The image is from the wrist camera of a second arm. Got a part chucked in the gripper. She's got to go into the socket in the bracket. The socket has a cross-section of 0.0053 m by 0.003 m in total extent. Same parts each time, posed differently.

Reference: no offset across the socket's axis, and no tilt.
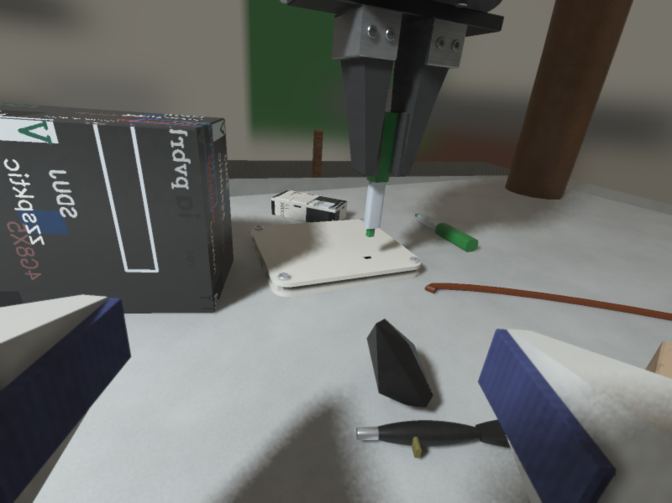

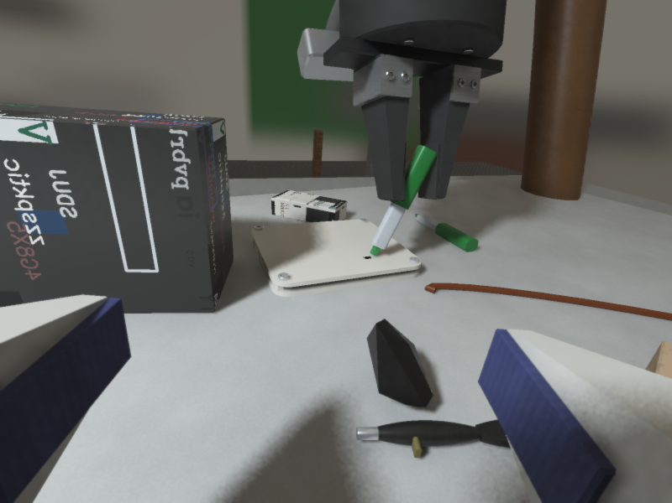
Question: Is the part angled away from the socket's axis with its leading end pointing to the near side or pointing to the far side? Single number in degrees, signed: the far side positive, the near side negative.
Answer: -12.3
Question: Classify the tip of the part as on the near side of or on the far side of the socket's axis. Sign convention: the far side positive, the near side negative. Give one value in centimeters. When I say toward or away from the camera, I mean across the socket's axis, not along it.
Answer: 0.22
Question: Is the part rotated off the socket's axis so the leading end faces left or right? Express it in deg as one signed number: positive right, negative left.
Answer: -19.0
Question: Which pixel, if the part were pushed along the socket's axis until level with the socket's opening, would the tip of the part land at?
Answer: x=373, y=256
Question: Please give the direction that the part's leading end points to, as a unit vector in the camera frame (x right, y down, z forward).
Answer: [-0.42, 0.87, 0.24]

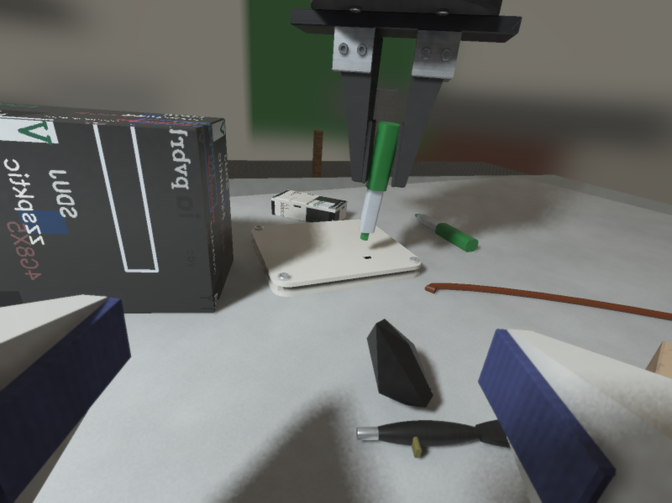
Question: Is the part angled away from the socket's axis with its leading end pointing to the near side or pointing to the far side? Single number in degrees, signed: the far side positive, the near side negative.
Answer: 4.4
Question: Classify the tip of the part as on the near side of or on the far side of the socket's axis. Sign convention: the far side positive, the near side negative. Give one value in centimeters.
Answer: 0.53
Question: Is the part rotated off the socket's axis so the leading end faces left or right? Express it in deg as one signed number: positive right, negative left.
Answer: -5.3
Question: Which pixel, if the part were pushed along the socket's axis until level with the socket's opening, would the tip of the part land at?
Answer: x=362, y=253
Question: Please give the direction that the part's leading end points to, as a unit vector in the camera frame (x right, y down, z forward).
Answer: [-0.15, 0.85, 0.50]

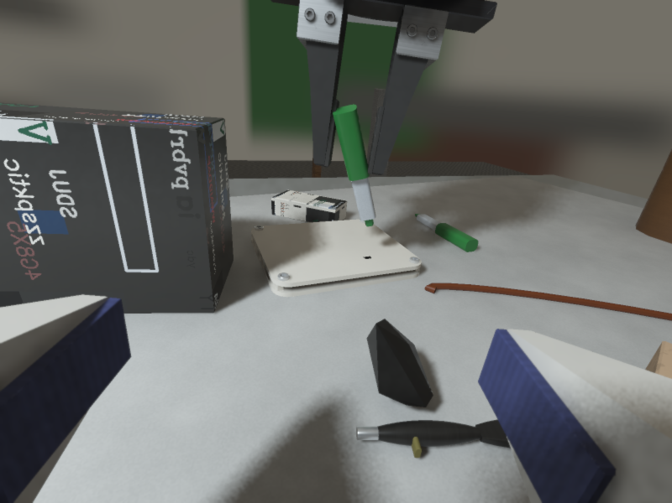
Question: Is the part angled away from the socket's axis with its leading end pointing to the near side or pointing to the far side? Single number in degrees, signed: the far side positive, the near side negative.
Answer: 17.5
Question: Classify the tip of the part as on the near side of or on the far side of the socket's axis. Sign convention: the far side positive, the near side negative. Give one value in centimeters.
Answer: 0.31
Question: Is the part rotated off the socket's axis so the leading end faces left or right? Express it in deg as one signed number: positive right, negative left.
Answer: 15.4
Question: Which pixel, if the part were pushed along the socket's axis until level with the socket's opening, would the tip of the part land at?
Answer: x=366, y=255
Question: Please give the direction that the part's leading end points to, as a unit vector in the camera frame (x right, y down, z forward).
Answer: [0.23, 0.74, 0.63]
